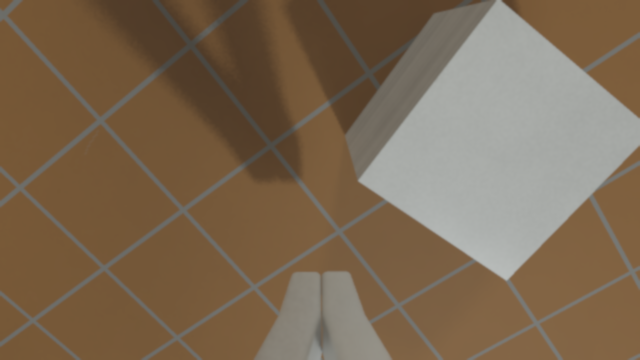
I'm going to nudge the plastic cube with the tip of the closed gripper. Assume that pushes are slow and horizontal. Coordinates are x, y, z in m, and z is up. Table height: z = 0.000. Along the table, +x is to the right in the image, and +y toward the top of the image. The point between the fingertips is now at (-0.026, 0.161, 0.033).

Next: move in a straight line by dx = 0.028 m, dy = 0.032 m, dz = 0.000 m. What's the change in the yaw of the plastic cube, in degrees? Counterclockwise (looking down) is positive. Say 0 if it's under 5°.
0

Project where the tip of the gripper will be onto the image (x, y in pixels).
(438, 183)
